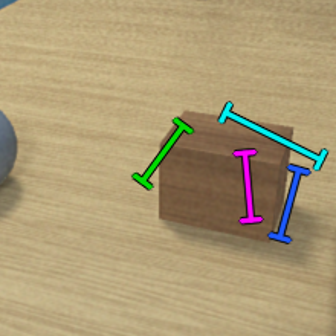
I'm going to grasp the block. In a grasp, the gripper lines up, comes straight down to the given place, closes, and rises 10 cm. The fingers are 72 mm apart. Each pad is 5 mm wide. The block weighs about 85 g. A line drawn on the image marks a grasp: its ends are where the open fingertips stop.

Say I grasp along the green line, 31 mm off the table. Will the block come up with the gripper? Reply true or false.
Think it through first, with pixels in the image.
Open fingertips: (142, 181) and (183, 125)
Way in: clear.
Between the pads: nothing. They close 3 mm to the side of it.
Answer: false
